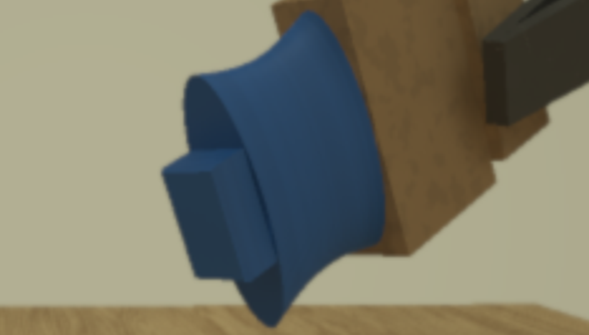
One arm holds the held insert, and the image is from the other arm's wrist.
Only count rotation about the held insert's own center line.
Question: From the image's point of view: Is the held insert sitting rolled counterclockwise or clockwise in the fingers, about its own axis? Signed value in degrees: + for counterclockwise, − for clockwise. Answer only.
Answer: 12

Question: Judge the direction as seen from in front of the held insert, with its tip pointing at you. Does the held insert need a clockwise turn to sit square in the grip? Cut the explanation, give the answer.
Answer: yes
